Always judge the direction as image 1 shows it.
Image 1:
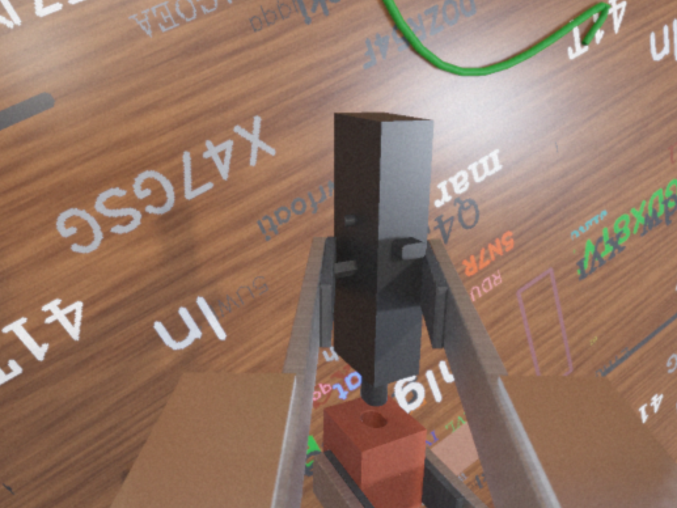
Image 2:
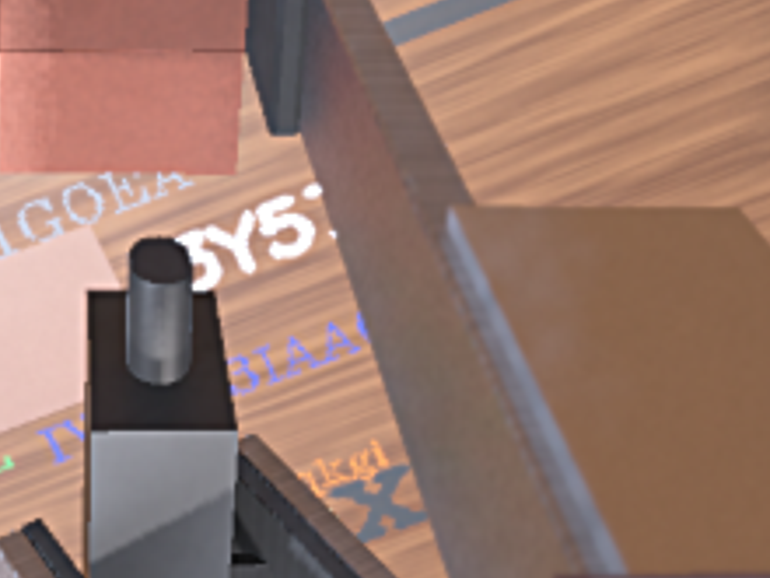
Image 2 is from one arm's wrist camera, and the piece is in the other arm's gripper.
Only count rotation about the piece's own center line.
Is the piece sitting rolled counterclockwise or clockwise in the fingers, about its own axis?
counterclockwise
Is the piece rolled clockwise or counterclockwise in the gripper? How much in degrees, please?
counterclockwise, 29°
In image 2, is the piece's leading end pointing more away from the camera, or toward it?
toward
